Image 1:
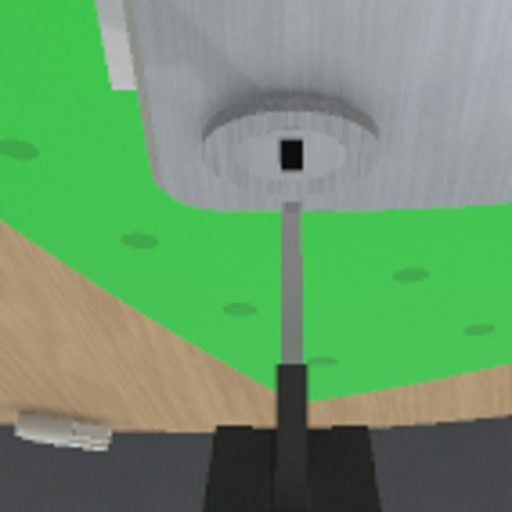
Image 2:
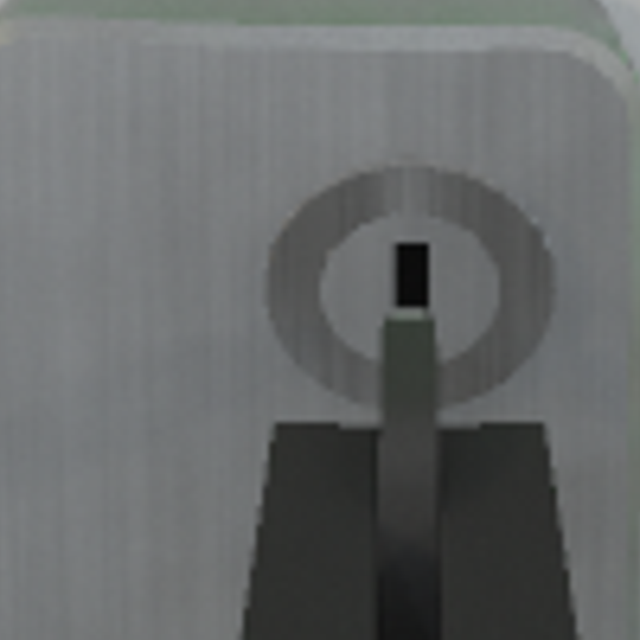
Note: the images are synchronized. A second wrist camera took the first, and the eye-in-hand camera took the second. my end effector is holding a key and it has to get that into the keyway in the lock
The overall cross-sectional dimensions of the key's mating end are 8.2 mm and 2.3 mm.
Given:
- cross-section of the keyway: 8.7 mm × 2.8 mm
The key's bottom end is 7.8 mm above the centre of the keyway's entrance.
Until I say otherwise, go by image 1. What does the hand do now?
It's lined up and straight, so guide it straight in.
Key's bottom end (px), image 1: (291, 206)
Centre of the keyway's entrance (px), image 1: (291, 155)
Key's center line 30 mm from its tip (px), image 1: (291, 424)
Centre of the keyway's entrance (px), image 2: (410, 291)
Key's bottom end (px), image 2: (409, 323)
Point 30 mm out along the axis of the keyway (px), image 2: (410, 428)
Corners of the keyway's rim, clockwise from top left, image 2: (392, 244), (428, 244), (428, 337), (392, 337)
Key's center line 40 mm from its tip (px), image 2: (409, 534)
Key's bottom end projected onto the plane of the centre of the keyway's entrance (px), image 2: (409, 291)
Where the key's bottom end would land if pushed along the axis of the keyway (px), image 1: (291, 155)
